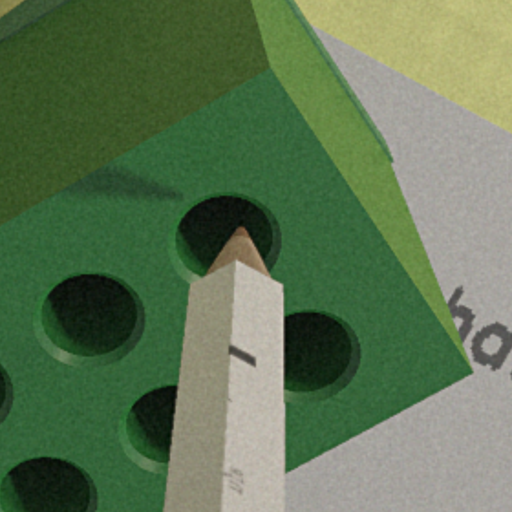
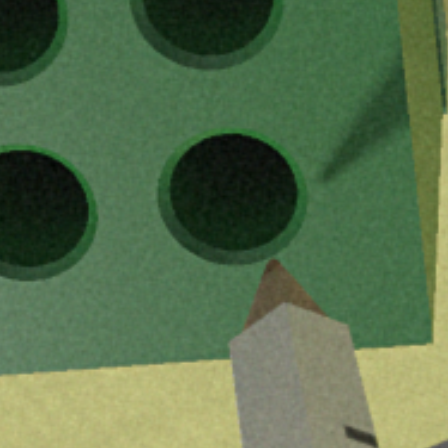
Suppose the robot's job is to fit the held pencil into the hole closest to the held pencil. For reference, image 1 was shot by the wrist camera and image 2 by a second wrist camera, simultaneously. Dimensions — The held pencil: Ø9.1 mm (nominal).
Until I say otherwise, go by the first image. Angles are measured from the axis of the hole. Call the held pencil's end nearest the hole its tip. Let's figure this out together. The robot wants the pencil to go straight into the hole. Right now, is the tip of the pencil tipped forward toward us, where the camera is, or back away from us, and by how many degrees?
Back away from us, 8 degrees.
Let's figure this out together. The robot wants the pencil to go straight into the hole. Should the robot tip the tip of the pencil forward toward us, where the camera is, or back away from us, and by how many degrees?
Forward toward us, 8 degrees.
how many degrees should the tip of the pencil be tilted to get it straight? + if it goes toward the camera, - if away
+8°
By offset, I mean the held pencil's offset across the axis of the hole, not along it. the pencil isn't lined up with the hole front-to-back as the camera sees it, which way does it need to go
back, away from the camera
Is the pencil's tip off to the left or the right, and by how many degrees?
The right, 6°
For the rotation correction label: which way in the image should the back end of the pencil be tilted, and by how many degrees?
Right, 6°
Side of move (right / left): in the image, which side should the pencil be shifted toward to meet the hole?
Left
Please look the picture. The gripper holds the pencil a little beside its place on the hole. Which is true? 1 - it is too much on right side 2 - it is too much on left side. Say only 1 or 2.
1
